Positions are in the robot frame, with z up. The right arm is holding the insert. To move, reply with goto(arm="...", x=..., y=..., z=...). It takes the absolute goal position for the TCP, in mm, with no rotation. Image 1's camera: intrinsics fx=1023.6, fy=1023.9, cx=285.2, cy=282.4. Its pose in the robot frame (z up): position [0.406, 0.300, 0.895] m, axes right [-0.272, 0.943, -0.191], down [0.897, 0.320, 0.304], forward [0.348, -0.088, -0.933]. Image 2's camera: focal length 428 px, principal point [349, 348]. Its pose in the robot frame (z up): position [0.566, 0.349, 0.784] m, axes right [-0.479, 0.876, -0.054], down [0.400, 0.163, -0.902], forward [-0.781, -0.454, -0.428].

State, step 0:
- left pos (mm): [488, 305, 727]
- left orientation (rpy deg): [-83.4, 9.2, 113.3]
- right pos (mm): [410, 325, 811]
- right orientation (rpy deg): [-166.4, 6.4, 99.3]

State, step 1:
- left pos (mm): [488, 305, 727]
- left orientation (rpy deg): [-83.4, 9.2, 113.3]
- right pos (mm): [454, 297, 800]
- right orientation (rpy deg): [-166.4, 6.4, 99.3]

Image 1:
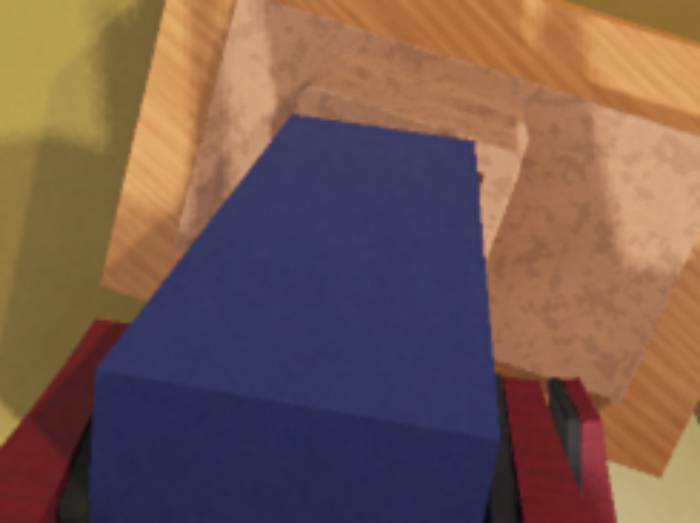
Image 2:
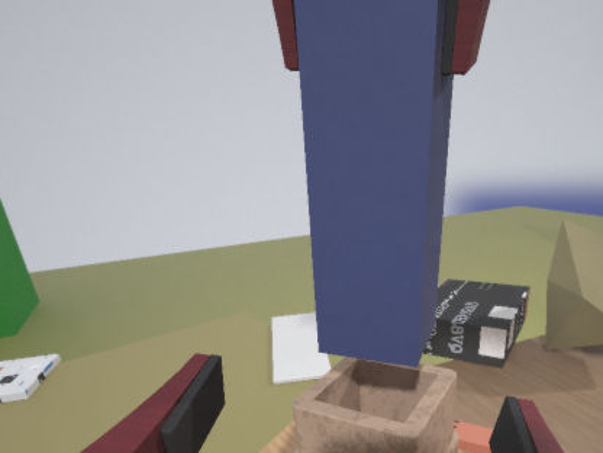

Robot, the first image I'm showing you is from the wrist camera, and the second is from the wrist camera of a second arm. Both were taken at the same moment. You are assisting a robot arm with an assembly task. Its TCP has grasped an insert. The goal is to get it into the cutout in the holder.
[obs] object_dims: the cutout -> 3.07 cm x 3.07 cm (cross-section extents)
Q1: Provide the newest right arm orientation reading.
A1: [-166.4, 6.4, 99.3]
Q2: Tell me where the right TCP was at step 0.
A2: [410, 325, 811]
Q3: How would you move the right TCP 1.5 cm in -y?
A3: goto(arm="right", x=454, y=282, z=800)
